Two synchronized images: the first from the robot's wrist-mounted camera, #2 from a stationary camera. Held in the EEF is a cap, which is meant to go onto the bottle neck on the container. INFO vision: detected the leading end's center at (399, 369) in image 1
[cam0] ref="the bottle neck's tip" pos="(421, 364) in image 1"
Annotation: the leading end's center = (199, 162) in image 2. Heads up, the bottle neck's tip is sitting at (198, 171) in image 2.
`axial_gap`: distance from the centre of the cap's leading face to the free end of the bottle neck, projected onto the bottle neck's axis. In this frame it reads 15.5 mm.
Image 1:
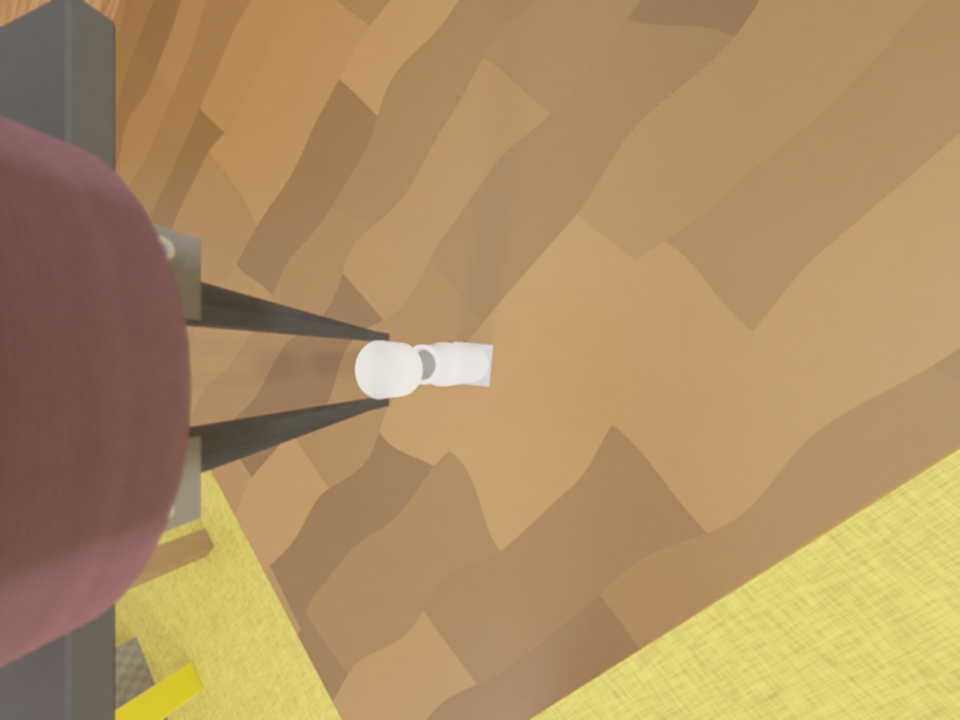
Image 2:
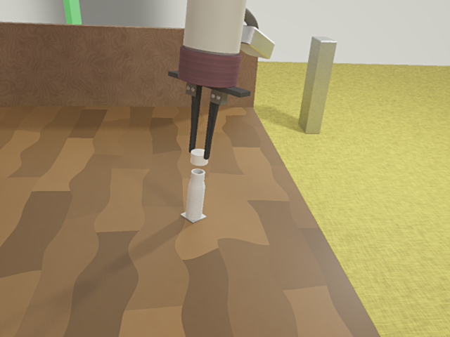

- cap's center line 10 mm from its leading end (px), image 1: (385, 369)
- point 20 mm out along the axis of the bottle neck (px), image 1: (399, 364)
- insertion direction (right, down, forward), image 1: [0.33, 0.00, 0.95]
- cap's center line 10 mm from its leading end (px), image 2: (199, 155)
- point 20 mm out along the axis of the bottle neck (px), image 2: (199, 158)
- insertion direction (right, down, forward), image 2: [-0.12, 0.90, 0.41]
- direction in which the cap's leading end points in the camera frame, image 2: [-0.09, 0.90, 0.43]
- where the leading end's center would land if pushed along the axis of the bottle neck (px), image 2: (198, 172)
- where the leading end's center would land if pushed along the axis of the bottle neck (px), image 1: (416, 368)
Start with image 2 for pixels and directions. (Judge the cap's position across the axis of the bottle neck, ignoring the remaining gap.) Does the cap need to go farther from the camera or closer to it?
Farther from the camera, by 3.3 mm.
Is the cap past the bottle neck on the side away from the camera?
No
